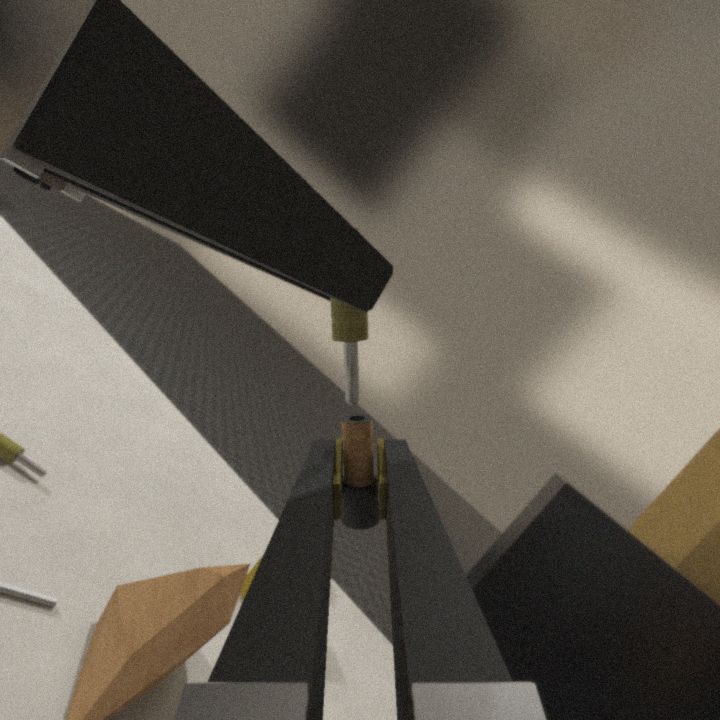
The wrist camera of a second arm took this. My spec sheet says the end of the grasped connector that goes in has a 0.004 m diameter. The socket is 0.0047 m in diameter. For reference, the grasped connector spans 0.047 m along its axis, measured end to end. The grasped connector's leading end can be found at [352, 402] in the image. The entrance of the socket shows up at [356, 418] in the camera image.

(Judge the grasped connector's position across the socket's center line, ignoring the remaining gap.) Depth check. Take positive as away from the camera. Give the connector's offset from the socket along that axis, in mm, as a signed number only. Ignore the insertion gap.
-1.7
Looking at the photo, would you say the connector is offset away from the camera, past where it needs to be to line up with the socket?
No
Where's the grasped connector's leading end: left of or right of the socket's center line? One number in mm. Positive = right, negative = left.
-1.0
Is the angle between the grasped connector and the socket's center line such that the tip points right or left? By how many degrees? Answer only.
0°
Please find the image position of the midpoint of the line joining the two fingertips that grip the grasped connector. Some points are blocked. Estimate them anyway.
[367, 290]
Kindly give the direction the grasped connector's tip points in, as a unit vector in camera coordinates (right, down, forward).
[0.03, 0.98, 0.19]
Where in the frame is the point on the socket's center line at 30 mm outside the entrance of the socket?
[353, 313]
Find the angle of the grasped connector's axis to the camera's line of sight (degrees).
73°
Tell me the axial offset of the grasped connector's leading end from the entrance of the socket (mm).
5.1 mm
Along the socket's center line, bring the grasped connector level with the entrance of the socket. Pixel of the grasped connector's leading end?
[353, 420]
